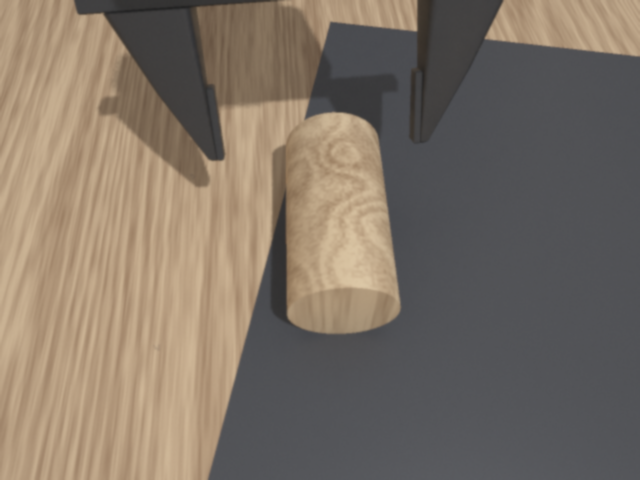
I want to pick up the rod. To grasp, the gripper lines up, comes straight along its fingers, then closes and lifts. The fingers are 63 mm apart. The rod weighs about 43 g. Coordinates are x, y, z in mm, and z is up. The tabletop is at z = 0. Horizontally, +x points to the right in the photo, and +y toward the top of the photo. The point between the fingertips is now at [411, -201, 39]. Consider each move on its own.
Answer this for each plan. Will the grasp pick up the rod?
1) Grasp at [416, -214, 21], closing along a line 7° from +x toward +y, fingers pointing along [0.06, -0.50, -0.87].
Yes.
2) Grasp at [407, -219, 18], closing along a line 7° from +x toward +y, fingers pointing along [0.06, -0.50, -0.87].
Yes.
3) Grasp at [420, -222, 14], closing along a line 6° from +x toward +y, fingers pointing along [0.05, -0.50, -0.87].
Yes.
